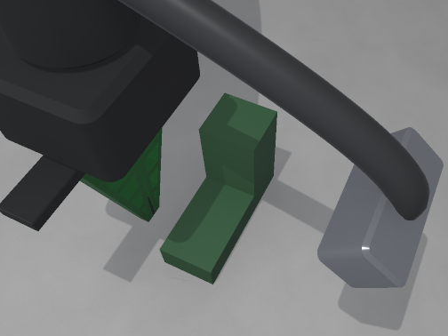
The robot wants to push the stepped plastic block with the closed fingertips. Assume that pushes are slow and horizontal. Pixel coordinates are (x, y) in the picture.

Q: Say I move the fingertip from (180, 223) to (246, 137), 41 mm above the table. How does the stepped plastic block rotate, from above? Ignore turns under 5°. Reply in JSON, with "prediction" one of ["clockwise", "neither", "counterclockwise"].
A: {"prediction": "neither"}
